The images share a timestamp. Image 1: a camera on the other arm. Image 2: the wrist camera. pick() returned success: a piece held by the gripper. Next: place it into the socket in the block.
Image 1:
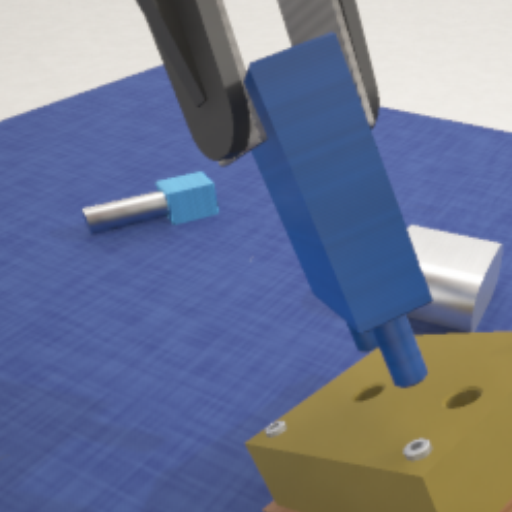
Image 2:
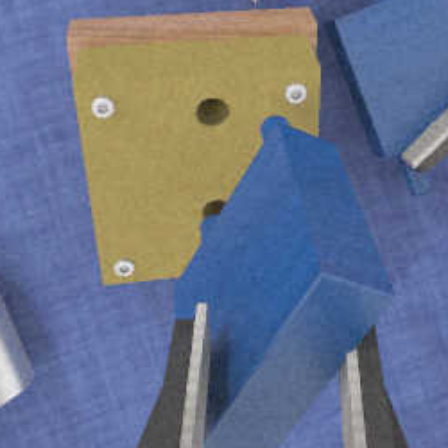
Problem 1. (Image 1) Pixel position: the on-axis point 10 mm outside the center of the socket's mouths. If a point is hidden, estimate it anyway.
(394, 351)

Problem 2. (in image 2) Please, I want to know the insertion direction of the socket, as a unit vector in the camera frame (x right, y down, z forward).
[-0.17, -0.48, 0.86]

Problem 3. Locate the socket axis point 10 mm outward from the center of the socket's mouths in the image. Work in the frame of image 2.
(219, 192)

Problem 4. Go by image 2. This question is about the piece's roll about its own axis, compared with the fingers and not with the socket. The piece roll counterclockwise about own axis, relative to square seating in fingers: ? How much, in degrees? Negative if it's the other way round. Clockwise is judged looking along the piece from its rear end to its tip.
-29

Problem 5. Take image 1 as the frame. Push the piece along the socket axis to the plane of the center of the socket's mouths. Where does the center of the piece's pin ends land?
(409, 408)

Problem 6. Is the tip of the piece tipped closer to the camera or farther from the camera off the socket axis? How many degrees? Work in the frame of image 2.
0°

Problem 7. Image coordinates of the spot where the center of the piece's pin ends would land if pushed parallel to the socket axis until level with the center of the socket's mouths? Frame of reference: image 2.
(238, 149)

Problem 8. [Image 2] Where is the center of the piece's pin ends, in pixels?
(243, 177)

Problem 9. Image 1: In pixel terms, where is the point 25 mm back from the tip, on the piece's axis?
(339, 237)

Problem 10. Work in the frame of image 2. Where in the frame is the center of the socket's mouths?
(215, 165)

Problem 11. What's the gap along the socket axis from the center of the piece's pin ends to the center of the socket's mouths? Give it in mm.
10.4 mm

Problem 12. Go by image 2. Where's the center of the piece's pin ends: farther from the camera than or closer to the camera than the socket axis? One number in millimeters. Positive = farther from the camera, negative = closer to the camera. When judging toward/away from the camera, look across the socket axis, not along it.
-3.3

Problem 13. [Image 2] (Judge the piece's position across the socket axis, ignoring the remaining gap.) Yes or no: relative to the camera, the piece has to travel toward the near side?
No

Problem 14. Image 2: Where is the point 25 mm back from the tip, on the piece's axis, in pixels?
(258, 259)

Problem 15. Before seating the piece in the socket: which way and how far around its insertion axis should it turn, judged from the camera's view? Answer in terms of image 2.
counterclockwise 29°

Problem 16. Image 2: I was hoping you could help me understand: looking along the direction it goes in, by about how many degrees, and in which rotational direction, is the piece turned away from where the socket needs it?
29° clockwise

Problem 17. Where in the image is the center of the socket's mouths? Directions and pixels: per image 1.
(411, 394)

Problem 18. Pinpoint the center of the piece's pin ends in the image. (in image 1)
(389, 361)

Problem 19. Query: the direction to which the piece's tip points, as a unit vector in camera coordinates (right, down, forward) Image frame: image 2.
[-0.17, -0.48, 0.86]

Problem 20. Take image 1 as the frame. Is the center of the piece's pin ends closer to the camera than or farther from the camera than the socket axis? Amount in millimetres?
6.2 mm closer

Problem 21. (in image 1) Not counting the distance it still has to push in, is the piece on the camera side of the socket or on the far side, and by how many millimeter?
On the camera side, 6.2 mm.
